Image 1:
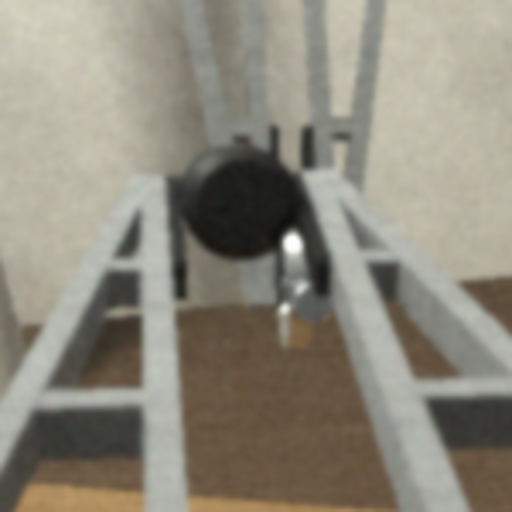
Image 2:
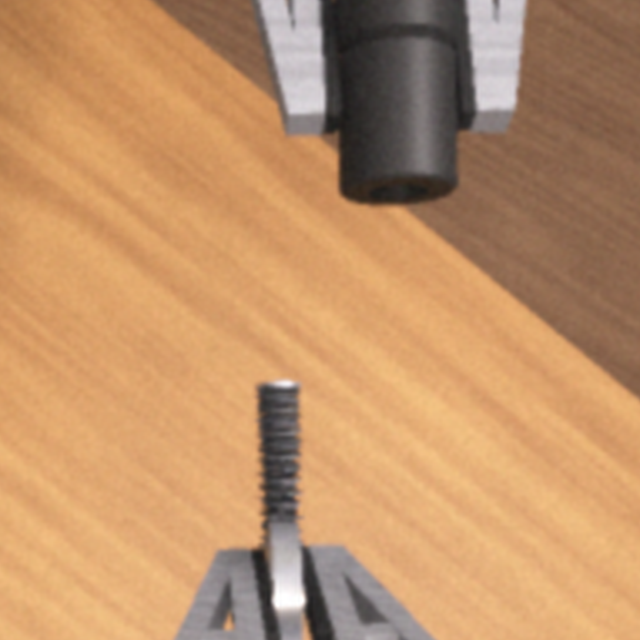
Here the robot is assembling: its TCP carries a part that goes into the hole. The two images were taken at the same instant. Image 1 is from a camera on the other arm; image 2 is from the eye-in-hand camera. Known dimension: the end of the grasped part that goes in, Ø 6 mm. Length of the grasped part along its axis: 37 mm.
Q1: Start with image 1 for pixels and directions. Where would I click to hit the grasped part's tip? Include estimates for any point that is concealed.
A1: (313, 303)

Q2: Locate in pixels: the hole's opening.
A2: (229, 196)

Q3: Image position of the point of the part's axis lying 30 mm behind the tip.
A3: (292, 284)

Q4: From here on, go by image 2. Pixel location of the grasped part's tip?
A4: (278, 383)

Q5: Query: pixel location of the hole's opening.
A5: (398, 192)

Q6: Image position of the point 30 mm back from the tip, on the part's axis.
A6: (282, 626)

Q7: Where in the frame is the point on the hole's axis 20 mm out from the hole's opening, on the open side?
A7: (401, 369)

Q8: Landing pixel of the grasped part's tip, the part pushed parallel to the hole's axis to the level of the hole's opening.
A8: (275, 227)

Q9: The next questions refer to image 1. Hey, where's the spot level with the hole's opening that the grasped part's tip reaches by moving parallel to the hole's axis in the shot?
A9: (331, 319)

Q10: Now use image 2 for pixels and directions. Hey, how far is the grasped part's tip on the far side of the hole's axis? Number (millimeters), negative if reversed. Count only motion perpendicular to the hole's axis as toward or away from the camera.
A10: +14.6

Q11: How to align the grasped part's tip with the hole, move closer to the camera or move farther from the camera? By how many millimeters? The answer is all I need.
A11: Closer, 14.6 mm
